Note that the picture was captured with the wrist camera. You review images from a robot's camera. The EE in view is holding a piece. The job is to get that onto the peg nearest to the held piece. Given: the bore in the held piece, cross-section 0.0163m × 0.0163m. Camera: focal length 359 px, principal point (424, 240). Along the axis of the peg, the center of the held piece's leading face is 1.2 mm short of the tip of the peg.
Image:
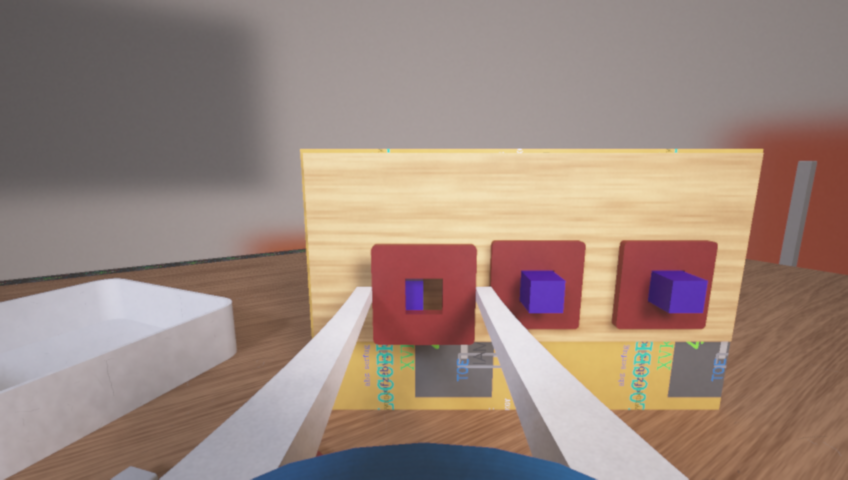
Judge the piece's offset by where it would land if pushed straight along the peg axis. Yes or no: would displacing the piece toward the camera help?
No
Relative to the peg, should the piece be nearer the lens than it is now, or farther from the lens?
Farther
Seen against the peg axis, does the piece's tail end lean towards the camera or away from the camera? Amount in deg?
0°
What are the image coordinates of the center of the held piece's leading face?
(424, 292)
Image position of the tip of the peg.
(406, 297)
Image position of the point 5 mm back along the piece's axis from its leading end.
(424, 296)
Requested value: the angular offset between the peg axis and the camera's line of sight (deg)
20°
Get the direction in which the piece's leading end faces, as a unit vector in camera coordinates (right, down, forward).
[0.00, -0.19, 0.98]
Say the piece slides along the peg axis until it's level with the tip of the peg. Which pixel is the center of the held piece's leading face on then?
(424, 291)
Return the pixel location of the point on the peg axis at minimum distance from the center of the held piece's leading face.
(405, 298)
